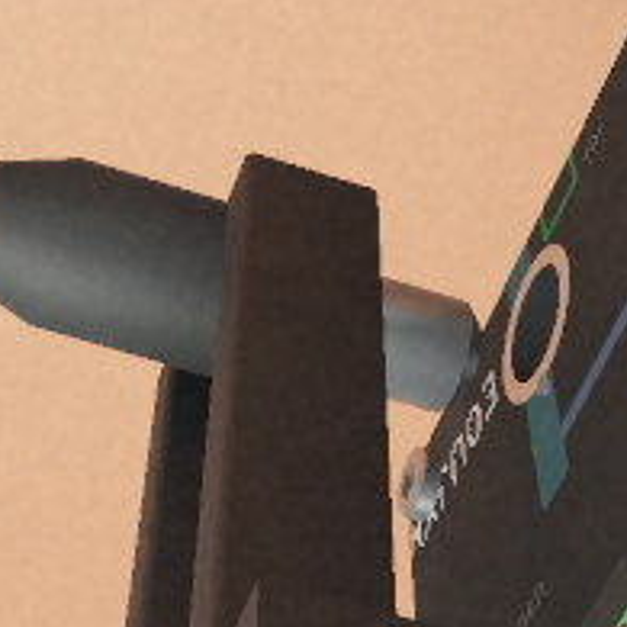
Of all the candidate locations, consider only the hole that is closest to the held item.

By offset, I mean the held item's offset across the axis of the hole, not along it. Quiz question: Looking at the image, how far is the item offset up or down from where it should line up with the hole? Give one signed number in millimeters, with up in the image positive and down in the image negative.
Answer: -5 mm
